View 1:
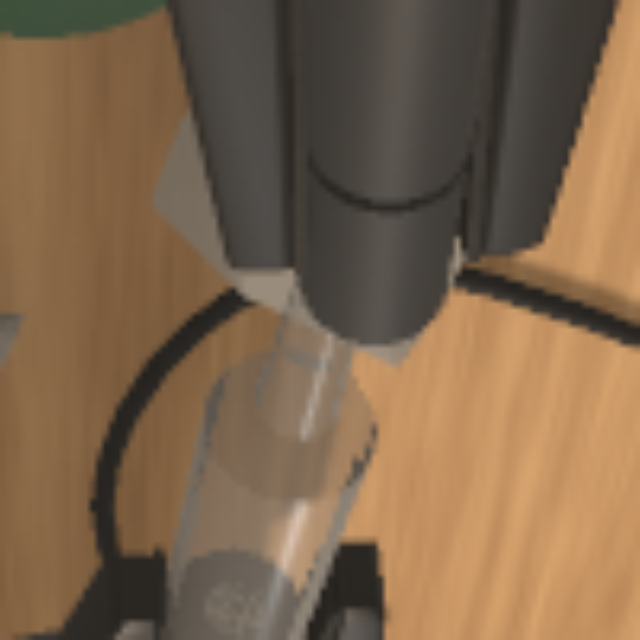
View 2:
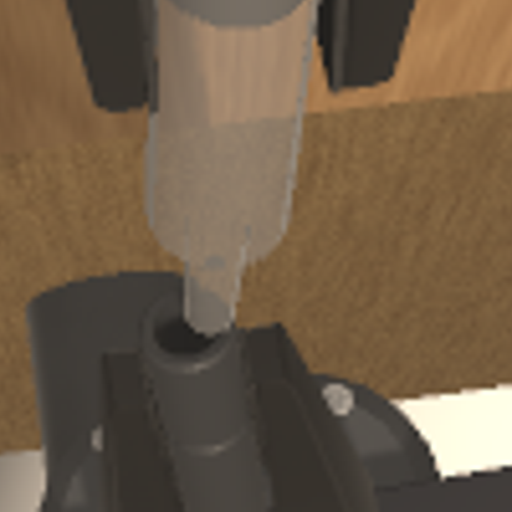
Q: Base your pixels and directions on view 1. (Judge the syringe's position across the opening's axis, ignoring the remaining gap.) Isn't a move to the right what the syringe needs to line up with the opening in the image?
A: Yes

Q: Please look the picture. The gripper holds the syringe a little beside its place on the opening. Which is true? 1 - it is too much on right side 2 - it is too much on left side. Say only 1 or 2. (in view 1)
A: 2

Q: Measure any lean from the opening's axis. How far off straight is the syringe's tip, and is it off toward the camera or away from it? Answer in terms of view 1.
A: 4°, away from the camera

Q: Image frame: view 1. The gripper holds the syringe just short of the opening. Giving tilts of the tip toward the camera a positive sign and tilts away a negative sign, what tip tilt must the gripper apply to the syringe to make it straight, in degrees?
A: +4°

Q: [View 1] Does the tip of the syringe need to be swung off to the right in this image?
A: No.

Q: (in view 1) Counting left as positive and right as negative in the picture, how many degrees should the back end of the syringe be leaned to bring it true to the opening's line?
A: -7°
